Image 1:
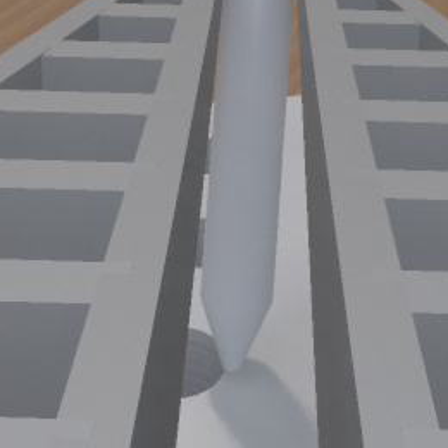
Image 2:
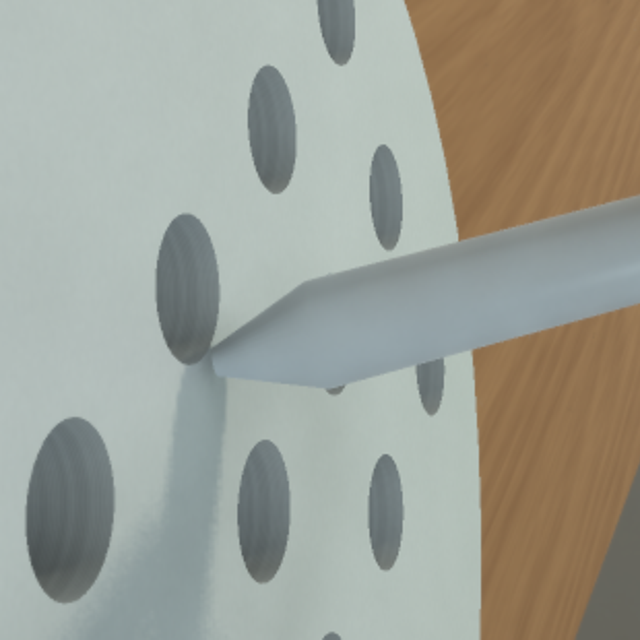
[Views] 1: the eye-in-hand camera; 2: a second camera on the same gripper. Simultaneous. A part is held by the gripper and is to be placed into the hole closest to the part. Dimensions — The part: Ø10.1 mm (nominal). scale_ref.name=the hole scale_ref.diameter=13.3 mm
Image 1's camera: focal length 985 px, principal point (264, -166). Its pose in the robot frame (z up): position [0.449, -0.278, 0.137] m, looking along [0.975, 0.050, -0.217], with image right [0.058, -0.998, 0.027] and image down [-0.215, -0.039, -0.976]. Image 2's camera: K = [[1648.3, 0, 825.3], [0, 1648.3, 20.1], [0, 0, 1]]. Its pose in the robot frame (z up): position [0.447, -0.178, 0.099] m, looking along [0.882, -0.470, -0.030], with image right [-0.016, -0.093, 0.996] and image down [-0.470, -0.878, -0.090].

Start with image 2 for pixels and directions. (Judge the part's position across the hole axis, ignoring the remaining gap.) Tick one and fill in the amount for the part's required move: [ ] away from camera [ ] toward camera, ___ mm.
Toward camera, 4 mm

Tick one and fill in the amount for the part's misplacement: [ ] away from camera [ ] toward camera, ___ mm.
Away from camera, 4 mm

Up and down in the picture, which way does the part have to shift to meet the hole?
Up

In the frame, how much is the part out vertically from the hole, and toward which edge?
7 mm, toward the bottom edge

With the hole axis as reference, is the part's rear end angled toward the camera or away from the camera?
Away

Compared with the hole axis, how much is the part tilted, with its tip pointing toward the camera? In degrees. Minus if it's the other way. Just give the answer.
17

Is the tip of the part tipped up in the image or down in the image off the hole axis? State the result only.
Down

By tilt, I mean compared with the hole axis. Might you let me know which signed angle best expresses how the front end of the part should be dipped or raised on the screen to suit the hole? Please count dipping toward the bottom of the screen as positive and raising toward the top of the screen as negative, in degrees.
-10°
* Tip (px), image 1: (231, 367)
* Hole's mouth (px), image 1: (178, 361)
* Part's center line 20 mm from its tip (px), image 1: (242, 215)
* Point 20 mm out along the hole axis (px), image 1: (179, 232)
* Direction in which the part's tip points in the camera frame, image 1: [-0.07, 0.99, -0.12]
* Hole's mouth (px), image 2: (188, 288)
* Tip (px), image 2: (214, 362)
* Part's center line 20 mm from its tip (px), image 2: (436, 303)
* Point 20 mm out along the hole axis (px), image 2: (412, 269)
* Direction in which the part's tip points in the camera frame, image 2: [-0.93, 0.22, -0.28]
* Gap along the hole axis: 1 mm
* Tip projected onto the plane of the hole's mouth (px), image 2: (207, 362)
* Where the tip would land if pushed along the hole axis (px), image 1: (231, 370)

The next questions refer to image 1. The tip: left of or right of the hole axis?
Right

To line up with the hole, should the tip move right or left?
Left
